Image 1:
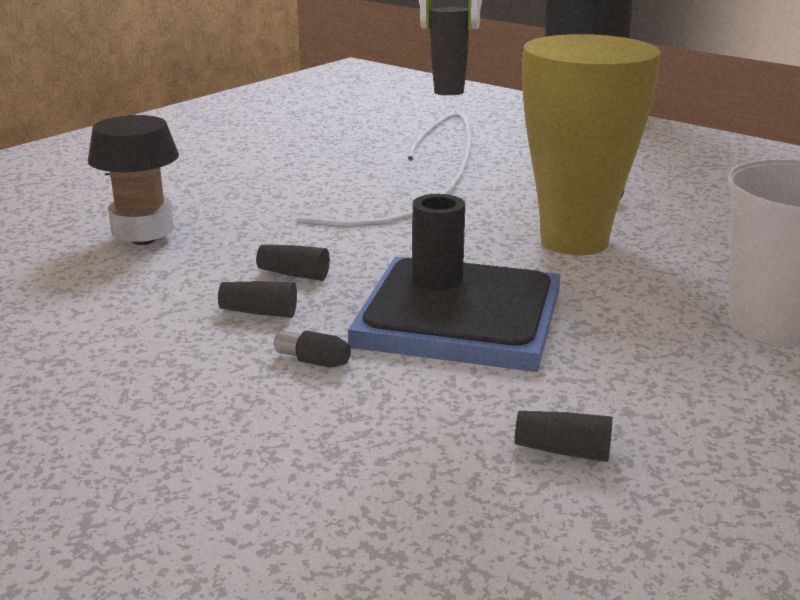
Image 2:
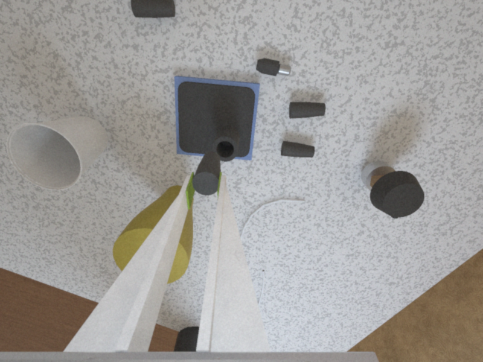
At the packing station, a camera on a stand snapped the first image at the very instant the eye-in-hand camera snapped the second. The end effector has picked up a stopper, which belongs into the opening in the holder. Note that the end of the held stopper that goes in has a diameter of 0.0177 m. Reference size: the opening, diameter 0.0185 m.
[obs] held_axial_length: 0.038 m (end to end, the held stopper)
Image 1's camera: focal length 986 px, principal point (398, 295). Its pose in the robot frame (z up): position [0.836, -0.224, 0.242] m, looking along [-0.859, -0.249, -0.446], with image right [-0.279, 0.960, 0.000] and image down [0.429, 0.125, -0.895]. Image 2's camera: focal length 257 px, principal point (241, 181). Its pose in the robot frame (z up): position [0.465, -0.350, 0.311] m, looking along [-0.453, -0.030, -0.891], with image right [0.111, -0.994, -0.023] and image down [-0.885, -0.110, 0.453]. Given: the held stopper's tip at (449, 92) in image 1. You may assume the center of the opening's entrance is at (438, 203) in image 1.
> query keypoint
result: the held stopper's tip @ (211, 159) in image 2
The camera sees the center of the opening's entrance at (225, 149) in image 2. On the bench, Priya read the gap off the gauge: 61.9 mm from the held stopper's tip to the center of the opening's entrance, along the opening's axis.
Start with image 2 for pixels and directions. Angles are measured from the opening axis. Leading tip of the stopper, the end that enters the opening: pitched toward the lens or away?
Toward the lens

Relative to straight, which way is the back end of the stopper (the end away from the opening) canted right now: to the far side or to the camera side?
Far side

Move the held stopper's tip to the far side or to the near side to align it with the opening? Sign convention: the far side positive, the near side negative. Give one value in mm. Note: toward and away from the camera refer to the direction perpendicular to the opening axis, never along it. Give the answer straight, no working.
+11.7

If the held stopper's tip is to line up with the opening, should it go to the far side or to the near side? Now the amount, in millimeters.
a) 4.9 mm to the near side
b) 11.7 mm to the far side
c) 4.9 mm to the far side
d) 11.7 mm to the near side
b
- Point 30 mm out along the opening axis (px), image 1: (440, 147)
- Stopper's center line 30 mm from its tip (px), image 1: (449, 28)
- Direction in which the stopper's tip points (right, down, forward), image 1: [0.01, 0.92, 0.38]
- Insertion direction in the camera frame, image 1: [0.00, 0.89, 0.45]
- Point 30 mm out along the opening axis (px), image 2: (222, 160)
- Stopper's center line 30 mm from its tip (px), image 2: (207, 177)
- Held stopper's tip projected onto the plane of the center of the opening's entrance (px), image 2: (219, 136)
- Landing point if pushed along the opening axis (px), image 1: (446, 213)
